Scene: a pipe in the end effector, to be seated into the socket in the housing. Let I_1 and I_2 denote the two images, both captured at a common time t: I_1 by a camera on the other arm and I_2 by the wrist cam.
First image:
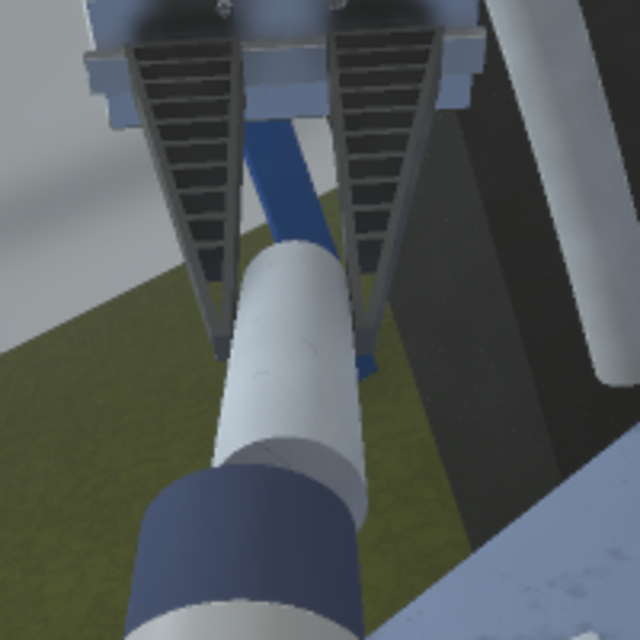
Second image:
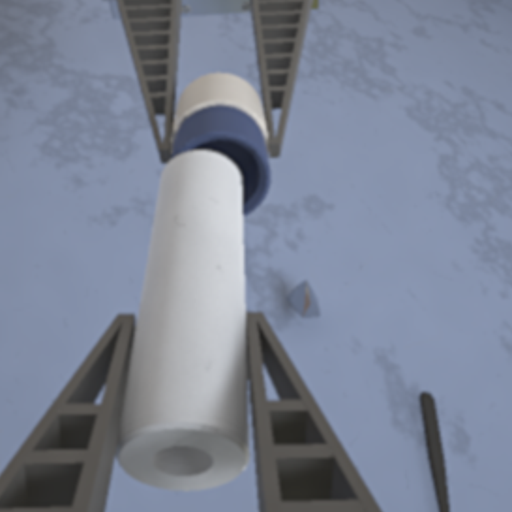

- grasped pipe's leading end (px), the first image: (287, 503)
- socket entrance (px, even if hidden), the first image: (249, 537)
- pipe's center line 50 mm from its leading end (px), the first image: (292, 355)
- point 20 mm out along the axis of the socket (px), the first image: (252, 447)
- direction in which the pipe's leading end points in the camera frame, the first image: [-0.02, 0.47, -0.88]
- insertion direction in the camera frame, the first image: [0.00, 0.63, -0.78]
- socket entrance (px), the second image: (220, 179)
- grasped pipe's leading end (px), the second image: (201, 183)
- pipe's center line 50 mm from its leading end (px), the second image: (192, 314)
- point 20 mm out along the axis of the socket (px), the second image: (220, 211)
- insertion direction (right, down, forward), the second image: [-0.03, -0.39, 0.92]
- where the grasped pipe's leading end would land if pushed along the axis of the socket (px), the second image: (201, 175)
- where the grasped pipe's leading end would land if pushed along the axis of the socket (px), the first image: (287, 529)
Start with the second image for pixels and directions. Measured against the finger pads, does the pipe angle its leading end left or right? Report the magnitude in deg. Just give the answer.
right, 1°
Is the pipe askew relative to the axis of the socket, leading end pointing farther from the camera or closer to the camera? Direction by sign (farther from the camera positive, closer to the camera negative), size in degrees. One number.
-11
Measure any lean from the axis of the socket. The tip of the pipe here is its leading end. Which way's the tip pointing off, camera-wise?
Toward the camera.
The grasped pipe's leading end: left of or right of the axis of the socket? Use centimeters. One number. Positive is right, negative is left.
-0.62
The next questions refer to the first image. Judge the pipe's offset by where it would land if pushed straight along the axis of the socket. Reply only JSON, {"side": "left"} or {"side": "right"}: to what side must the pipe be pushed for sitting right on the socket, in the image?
{"side": "left"}
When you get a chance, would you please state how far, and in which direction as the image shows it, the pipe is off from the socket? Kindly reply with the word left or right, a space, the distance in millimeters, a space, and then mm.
right 6.0 mm
